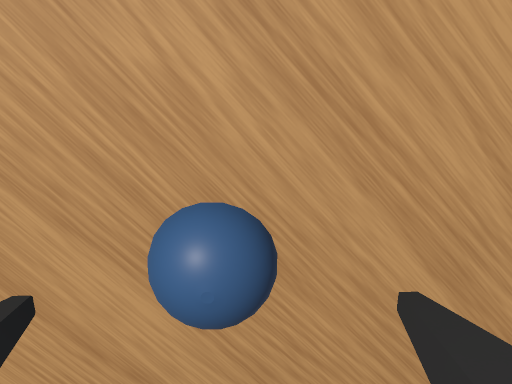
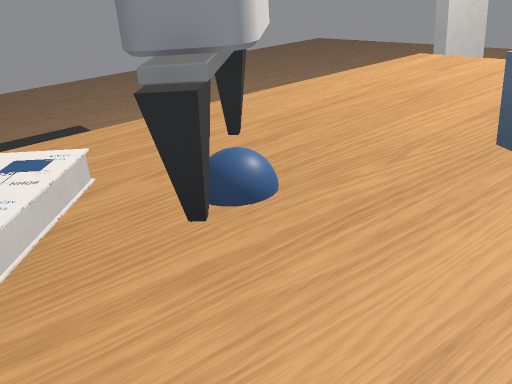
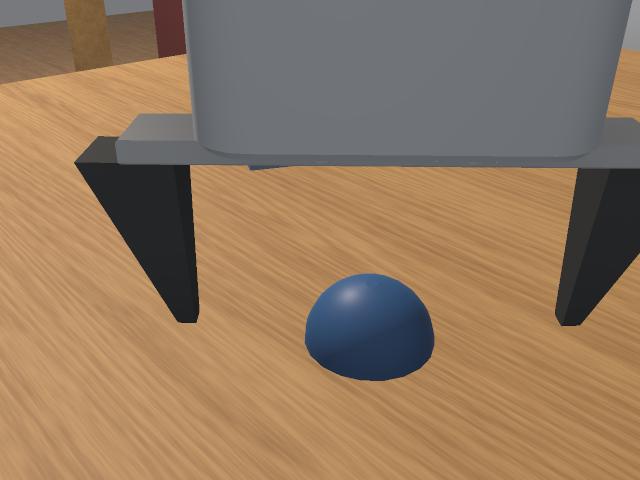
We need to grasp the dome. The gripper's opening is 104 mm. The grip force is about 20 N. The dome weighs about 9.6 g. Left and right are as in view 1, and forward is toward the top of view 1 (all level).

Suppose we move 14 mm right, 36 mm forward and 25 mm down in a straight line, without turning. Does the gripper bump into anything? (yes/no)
yes
